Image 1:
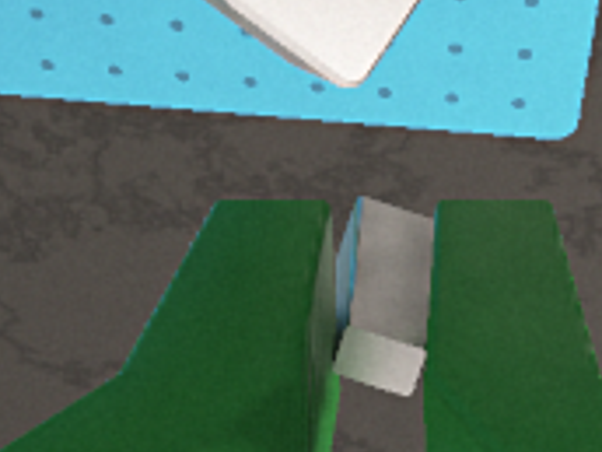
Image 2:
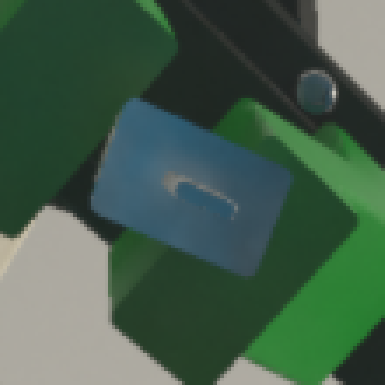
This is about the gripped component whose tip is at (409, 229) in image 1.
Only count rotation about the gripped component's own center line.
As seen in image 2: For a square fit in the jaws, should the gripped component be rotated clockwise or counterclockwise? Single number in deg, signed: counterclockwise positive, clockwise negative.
-19

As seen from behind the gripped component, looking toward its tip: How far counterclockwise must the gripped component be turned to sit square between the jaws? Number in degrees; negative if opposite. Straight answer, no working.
19

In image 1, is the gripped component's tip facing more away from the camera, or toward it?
Away
